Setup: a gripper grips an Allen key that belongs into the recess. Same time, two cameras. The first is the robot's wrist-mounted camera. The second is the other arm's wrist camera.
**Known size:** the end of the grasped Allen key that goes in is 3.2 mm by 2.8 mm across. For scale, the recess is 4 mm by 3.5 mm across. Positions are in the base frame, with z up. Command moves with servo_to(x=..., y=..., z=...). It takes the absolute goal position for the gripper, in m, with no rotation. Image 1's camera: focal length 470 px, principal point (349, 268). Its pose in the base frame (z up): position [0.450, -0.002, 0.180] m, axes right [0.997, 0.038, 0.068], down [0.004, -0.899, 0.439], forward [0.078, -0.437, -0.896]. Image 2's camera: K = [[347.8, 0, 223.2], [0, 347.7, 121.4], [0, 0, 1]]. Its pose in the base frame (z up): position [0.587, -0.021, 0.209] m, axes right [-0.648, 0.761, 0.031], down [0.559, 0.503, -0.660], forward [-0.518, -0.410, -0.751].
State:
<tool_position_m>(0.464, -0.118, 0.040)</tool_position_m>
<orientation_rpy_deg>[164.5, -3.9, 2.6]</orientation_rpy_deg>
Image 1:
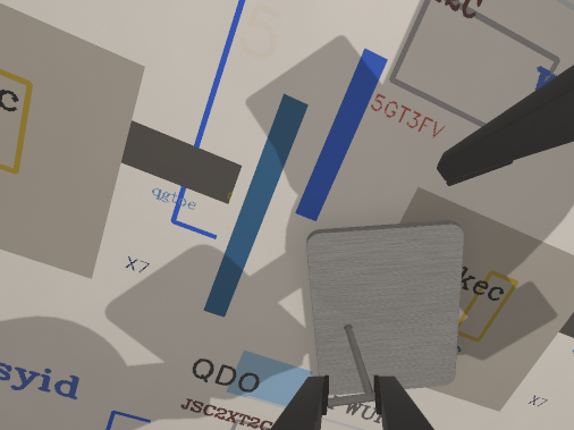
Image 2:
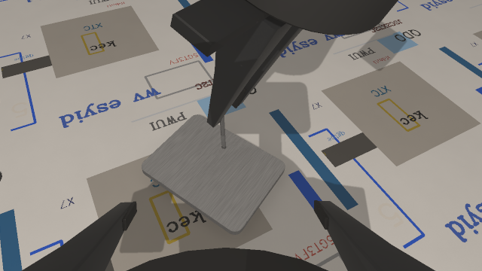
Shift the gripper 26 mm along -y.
servo_to(x=0.464, y=-0.144, z=0.040)
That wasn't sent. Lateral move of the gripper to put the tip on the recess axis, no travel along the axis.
servo_to(x=0.464, y=-0.118, z=0.040)
